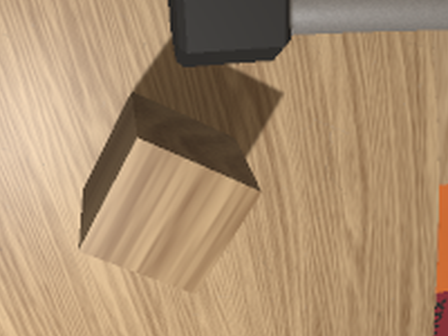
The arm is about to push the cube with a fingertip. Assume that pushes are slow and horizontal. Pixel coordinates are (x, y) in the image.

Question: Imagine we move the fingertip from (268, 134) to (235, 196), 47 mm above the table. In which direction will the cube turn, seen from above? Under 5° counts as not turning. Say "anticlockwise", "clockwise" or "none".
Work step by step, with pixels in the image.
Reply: In the image, it goes mostly down.
The center of mass is at (163, 190). Projected to the push's height, it's at (166, 210).
The push's line passes right of the center of mass.
Pushing down, right of the center of mass, turns it clockwise.
Answer: clockwise
